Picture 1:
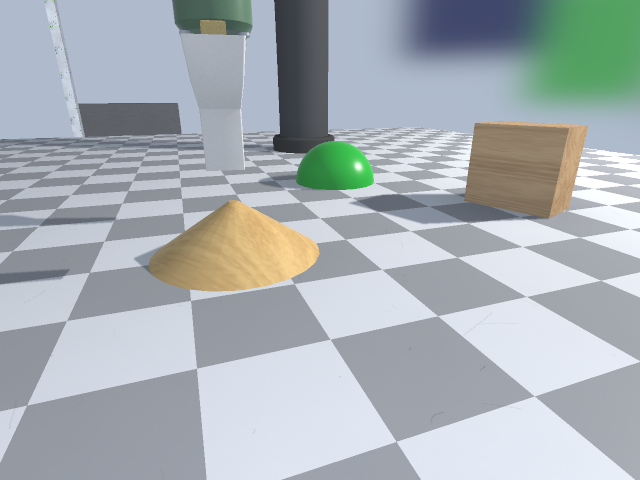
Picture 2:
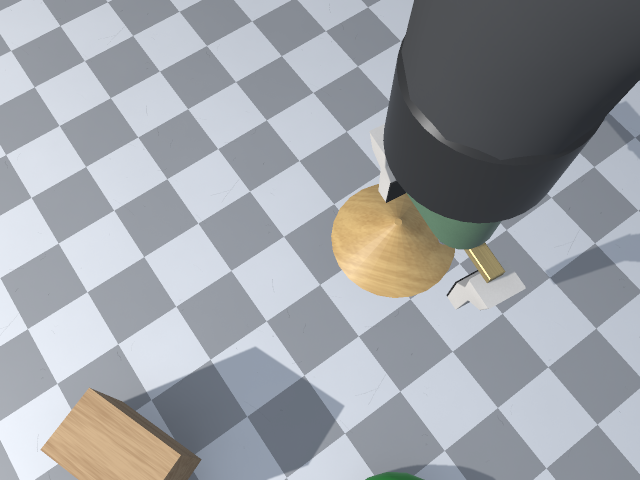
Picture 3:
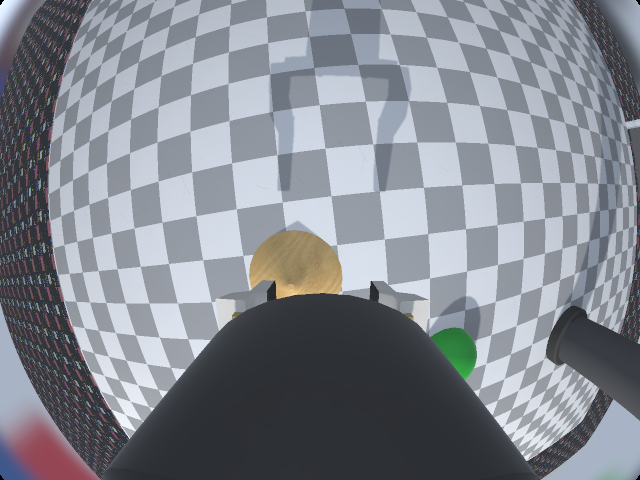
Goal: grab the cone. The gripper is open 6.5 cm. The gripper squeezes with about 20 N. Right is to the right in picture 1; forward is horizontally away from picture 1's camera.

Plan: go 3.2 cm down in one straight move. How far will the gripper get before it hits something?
About 2.3 cm
